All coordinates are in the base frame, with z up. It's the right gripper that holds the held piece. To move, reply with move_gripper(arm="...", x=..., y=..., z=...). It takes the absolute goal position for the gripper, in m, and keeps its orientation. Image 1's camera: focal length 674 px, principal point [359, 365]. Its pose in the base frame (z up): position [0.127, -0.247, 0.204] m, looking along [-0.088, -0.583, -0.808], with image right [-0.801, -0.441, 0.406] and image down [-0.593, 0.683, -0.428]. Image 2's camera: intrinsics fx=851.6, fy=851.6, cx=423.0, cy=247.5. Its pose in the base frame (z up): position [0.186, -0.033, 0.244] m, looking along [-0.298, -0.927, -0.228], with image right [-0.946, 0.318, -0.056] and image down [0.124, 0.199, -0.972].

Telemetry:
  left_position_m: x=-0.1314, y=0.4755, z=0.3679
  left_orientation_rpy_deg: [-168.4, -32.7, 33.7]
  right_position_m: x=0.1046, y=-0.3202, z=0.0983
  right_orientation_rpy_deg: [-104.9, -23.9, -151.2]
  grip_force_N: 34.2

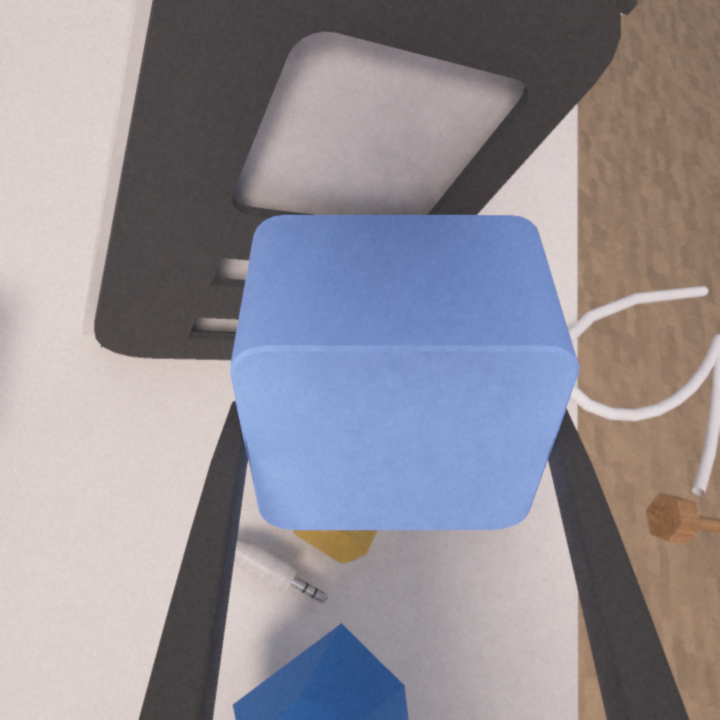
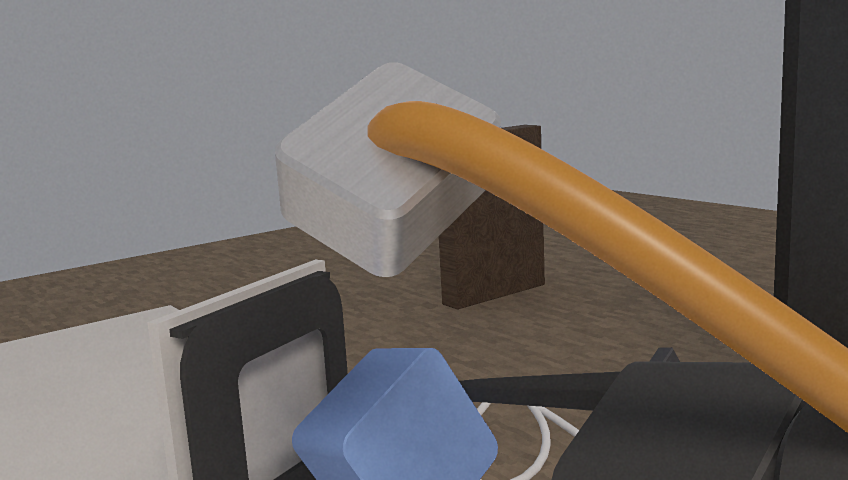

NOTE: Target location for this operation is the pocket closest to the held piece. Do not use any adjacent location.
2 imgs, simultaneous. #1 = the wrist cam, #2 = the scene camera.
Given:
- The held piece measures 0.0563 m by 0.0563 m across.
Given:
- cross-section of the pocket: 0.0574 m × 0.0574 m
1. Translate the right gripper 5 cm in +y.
move_gripper(arm="right", x=0.1046, y=-0.2702, z=0.0983)

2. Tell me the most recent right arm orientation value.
[-104.9, -23.9, -151.2]

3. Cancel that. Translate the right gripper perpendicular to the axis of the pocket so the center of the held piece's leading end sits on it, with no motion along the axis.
move_gripper(arm="right", x=0.1038, y=-0.3209, z=0.1041)
